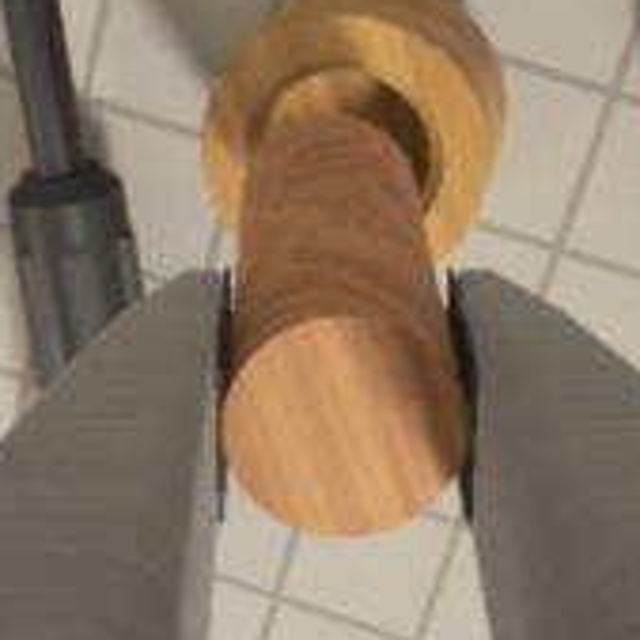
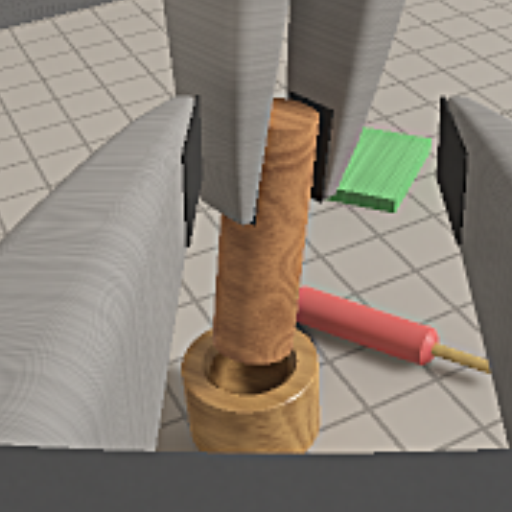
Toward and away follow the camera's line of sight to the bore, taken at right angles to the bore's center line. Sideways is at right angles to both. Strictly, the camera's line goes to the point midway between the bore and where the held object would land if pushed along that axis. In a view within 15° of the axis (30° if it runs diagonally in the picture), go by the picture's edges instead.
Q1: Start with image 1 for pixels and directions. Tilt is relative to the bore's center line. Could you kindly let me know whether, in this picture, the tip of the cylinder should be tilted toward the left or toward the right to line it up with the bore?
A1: The tip should be tilted toward the right.
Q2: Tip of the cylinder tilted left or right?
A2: Left
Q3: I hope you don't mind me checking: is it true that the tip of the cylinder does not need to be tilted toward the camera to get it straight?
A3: No
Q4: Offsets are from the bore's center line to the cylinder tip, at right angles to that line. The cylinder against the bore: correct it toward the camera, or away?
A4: toward the camera
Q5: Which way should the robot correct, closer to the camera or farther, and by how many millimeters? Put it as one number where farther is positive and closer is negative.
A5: -2.1 mm
